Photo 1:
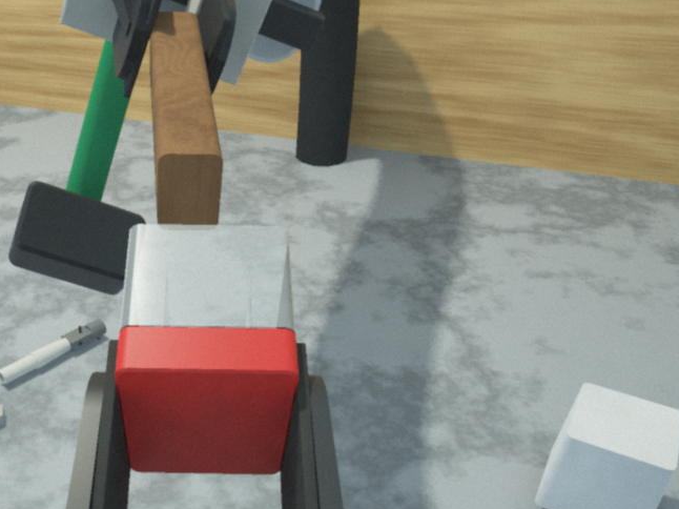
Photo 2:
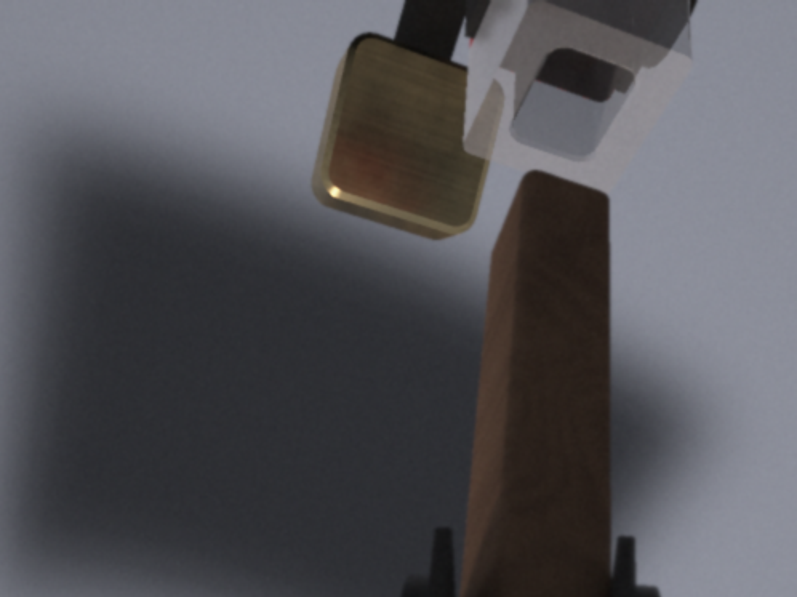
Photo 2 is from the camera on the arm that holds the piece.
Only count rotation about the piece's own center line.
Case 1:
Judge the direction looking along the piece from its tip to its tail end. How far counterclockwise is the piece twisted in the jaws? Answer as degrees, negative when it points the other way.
18
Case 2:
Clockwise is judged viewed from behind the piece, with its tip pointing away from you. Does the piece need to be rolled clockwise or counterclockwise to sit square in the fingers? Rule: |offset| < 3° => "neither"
Counterclockwise
